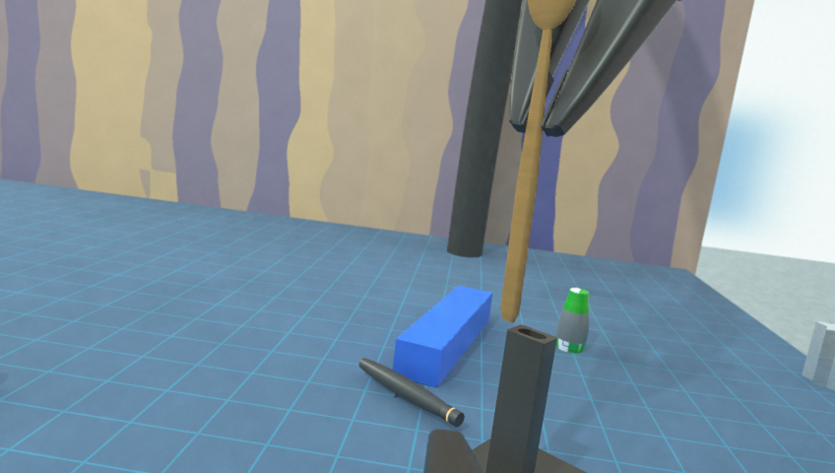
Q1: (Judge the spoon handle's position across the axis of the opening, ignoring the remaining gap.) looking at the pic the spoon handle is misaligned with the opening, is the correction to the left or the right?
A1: to the right

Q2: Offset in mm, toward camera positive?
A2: 6 mm

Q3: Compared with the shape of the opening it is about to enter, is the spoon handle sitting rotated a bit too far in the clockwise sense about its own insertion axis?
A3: Yes

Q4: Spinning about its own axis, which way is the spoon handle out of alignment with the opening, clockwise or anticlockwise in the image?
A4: It's out clockwise.

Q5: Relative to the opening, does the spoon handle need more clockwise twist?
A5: No.

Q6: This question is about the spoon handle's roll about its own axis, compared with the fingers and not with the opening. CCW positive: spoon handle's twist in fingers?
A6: -16°

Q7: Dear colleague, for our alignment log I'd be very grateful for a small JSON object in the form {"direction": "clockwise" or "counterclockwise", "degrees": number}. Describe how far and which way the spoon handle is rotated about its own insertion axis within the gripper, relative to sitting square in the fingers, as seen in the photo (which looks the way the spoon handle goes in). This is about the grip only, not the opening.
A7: {"direction": "clockwise", "degrees": 16}
